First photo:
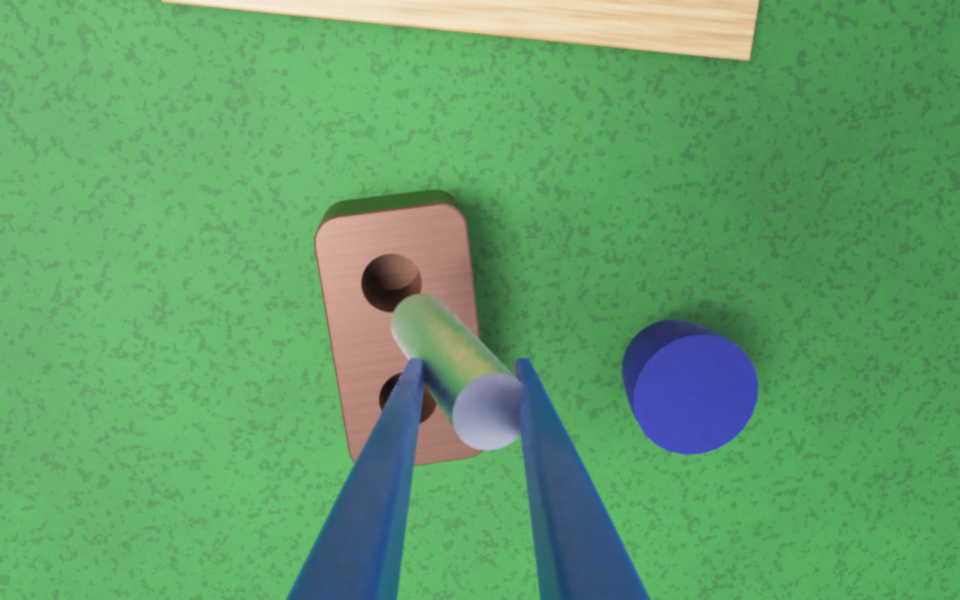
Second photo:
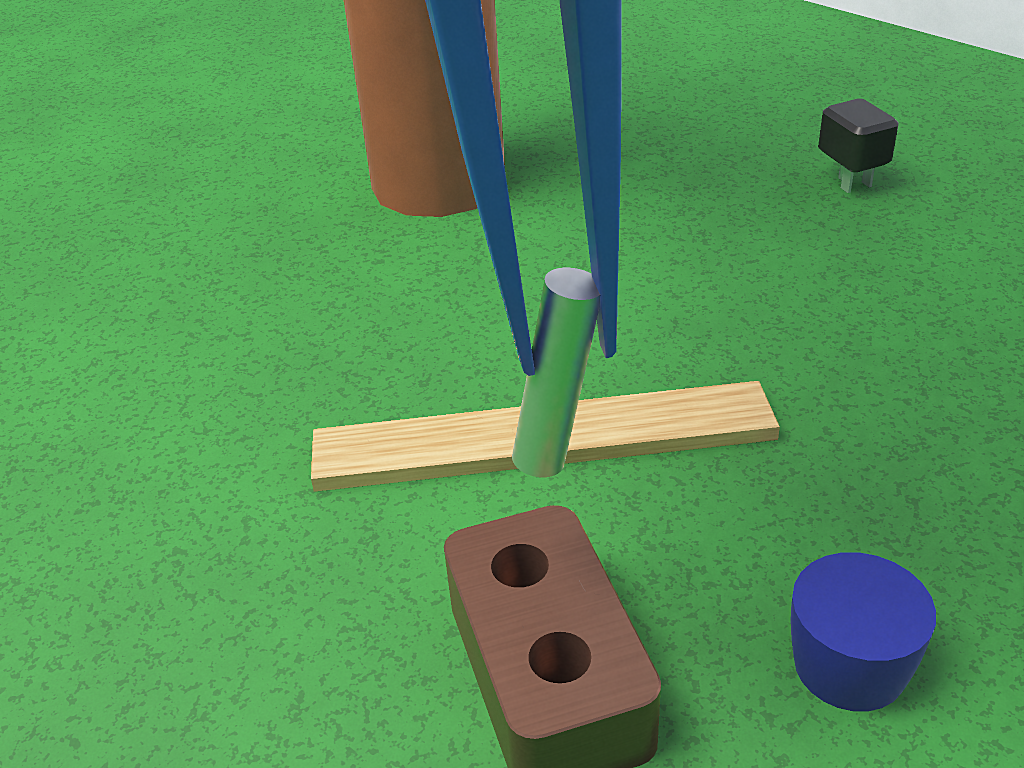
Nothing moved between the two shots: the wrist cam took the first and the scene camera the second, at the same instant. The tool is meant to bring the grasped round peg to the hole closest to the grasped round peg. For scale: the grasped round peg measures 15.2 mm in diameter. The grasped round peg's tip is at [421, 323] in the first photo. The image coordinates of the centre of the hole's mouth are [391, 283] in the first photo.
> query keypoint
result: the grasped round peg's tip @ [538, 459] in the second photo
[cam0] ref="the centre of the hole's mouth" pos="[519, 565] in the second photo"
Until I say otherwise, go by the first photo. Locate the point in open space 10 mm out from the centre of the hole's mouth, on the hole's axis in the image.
[391, 292]
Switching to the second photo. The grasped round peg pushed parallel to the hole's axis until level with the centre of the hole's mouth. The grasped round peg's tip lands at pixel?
[543, 560]
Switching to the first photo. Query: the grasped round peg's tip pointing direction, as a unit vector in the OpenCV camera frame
[-0.29, -0.26, 0.92]
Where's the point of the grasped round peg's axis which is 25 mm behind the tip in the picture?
[446, 354]
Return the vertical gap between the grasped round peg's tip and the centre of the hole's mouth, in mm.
42.3 mm
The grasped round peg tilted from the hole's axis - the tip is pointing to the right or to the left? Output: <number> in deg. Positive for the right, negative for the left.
-11
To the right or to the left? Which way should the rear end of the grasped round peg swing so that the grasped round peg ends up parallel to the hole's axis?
left
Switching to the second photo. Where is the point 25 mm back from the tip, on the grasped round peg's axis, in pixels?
[552, 390]
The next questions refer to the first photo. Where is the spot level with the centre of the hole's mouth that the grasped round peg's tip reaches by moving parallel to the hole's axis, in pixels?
[417, 281]
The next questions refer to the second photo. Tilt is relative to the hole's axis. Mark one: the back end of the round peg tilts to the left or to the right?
right
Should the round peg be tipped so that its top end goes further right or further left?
left
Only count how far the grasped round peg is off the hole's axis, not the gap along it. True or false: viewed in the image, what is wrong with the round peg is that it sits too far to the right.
True
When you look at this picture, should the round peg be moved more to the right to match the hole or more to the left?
left
